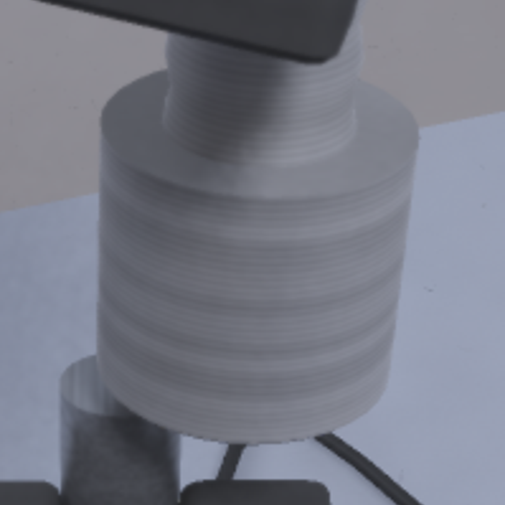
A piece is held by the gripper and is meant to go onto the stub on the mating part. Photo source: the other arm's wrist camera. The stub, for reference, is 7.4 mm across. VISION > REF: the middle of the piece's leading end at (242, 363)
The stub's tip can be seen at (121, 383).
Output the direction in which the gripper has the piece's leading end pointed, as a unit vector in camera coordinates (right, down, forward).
[-0.01, 0.81, 0.58]

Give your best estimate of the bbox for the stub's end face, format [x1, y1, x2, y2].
[59, 351, 182, 416]

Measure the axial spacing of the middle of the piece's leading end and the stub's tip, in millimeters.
2.2

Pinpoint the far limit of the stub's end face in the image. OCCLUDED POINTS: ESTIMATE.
(123, 351)

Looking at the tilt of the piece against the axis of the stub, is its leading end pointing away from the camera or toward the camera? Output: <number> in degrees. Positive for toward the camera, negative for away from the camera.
-1.3

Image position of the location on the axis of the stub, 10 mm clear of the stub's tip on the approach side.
(122, 233)

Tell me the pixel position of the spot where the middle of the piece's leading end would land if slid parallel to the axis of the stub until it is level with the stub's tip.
(240, 395)

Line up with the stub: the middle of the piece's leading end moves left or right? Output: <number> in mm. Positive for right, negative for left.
-7.1

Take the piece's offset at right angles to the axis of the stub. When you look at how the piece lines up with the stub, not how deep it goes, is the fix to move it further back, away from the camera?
Yes

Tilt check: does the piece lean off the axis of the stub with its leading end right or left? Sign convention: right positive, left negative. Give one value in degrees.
-0.8

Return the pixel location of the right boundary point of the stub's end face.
(183, 385)

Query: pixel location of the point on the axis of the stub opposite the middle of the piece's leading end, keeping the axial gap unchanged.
(121, 351)

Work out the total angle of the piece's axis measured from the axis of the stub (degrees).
1.5
